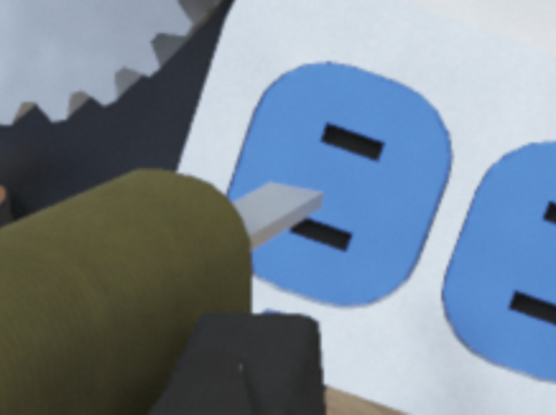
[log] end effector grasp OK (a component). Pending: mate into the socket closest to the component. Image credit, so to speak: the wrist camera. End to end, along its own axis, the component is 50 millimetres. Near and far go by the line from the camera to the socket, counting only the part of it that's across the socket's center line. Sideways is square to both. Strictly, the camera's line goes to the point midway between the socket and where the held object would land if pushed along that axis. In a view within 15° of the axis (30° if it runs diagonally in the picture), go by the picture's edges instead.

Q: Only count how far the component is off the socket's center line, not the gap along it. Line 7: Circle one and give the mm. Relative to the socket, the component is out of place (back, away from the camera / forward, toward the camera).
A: Forward, toward the camera, 5.1 mm

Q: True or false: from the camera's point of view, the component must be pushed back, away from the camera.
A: True

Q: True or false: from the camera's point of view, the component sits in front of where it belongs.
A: True

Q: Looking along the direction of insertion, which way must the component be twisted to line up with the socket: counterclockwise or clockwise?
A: clockwise

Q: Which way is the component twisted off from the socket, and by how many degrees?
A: Counterclockwise, 20°

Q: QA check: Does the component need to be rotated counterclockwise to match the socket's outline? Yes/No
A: No

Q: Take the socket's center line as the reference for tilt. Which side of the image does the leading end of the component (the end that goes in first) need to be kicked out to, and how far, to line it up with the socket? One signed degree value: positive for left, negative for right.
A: 21°
